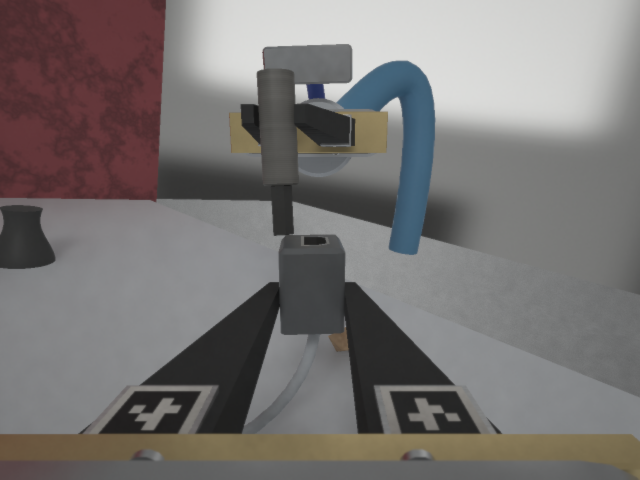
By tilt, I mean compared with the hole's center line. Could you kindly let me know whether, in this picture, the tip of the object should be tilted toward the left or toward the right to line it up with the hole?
The tip should be tilted toward the left.

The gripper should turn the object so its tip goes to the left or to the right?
So the tip goes to the left.

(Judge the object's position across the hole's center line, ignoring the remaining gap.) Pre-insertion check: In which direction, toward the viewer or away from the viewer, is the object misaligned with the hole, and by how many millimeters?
Away from the viewer, 4 mm

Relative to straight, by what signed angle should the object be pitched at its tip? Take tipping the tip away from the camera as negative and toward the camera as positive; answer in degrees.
-4°

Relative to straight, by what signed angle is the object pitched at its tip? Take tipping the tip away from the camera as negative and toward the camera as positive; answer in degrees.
+4°

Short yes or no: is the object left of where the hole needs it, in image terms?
Yes

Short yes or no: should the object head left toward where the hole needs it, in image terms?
No

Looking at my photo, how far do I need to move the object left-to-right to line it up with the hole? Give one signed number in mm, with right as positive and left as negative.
+12 mm
